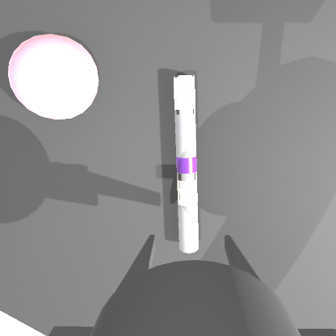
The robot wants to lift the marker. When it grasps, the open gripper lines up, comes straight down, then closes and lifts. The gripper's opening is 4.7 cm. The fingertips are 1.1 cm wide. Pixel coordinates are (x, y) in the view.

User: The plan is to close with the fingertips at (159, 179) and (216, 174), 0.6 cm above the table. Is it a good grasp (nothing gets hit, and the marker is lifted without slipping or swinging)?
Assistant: Yes.
